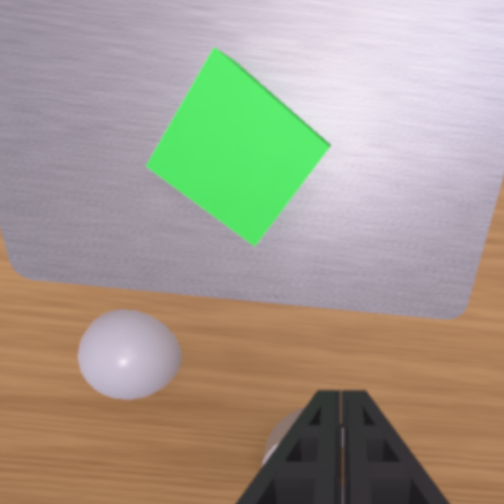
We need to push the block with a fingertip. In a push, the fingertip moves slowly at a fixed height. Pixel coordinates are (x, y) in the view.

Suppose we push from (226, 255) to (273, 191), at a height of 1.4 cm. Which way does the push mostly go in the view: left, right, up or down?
up

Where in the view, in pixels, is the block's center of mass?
(245, 154)

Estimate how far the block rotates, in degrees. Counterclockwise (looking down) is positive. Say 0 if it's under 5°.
37
